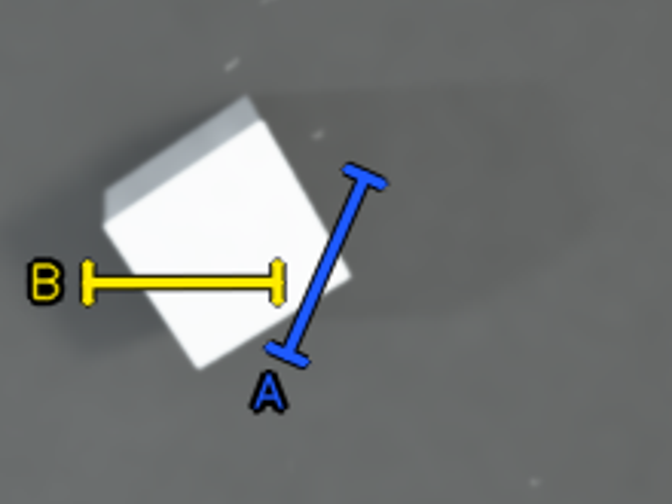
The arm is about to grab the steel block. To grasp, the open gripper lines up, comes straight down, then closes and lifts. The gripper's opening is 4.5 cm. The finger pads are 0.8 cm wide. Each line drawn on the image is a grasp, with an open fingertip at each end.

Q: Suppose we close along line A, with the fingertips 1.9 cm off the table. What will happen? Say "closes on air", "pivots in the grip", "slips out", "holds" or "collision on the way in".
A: slips out
